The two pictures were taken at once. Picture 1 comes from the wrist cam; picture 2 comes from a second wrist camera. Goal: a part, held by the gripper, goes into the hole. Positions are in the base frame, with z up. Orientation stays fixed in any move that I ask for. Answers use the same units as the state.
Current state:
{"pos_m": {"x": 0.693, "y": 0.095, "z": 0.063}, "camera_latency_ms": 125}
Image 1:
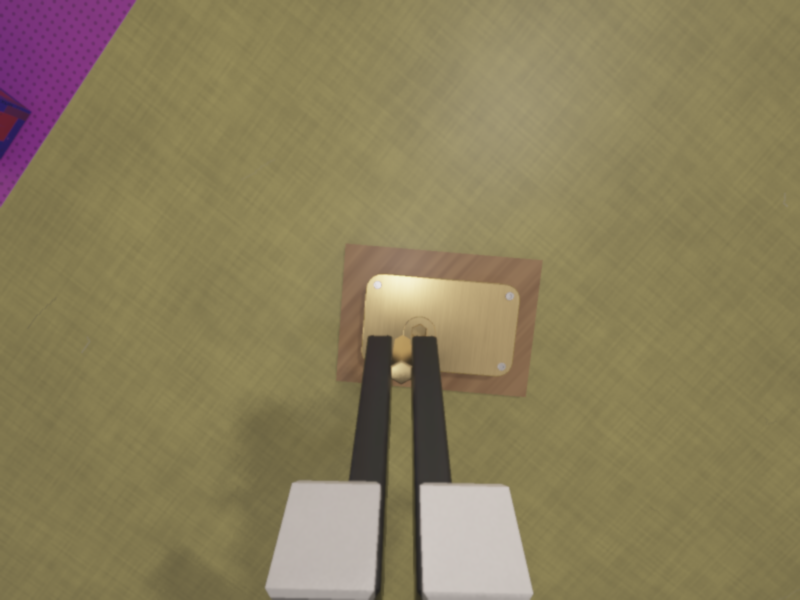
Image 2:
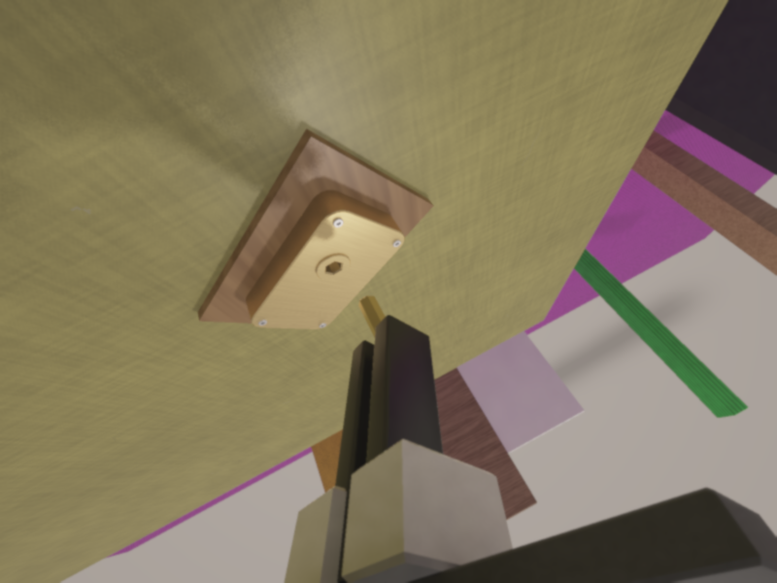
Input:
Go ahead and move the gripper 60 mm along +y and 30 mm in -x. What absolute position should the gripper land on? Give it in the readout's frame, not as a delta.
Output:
{"x": 0.663, "y": 0.155, "z": 0.063}
